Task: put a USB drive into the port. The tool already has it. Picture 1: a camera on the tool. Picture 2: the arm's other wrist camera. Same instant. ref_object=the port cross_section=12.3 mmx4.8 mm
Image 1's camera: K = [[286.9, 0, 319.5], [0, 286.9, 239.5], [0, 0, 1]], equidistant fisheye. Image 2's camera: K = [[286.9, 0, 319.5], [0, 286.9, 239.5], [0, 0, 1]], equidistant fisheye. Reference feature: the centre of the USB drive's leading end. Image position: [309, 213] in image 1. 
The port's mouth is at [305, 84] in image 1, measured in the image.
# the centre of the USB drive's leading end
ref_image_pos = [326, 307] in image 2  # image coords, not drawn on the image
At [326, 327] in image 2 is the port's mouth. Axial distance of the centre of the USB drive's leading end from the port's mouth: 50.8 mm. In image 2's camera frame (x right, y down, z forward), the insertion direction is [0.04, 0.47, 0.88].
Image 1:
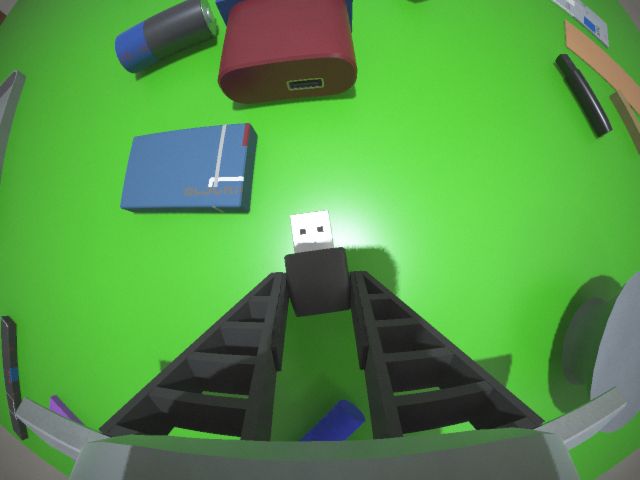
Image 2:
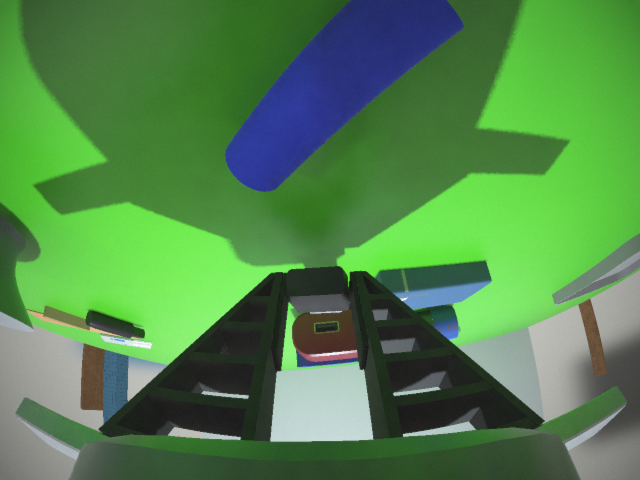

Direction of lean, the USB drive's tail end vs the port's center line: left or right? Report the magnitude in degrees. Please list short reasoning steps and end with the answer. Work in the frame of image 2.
Tip at [326, 307]
30 mm back along its center line: [315, 281]
If it were straight, that would be at [324, 280]
The difference has a component of 9.3 px left
At about 3.55 px/mm, that's 9.3 / 3.55 = 2.6 mm
Its tail end leans asin(2.6 / 30) = 5° that way, so its tip points right
Answer: 5° left

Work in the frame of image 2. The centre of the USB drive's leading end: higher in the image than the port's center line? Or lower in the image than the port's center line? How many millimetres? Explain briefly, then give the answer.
Tip at [326, 307], port at [326, 327]
Gap along the axis ≈ 50.8 mm
Pushed straight in, it lands at [327, 330]
Its miss has a component of 3.6 px toward the bottom of the picture
Scale that way ≈ 1.77 px/mm
Offset = 3.6 / 1.77 = 2.0 mm
Answer: 2.0 mm lower

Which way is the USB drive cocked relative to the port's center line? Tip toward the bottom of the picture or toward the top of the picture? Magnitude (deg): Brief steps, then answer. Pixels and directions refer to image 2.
Tip at [326, 307]
30 mm back along its center line: [315, 281]
If it were straight, that would be at [324, 280]
The difference has a component of 1.5 px toward the bottom of the picture
At about 3.32 px/mm, that's 1.5 / 3.32 = 0.5 mm
Its tail end leans asin(0.5 / 30) = 1° that way, so its tip points toward the top of the picture
Answer: 1° up

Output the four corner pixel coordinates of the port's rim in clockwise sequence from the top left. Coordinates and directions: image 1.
[288, 82], [321, 78], [322, 86], [290, 89]

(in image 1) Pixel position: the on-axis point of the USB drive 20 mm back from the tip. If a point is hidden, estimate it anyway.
[318, 277]

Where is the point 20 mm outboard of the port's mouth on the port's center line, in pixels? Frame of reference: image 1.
[307, 128]

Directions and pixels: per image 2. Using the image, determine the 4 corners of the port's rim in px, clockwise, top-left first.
[315, 324], [337, 322], [338, 330], [315, 332]

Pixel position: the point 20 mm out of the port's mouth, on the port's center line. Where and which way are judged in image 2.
[325, 319]

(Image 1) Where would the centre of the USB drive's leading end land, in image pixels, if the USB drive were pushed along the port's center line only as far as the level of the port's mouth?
[303, 81]

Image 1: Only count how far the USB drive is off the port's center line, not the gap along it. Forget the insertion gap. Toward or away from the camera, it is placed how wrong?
Too much toward the camera

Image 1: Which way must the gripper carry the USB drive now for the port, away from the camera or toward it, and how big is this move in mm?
Away from the camera, 2.0 mm.

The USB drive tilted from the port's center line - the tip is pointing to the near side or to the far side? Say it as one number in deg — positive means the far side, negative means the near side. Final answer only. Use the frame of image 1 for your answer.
1
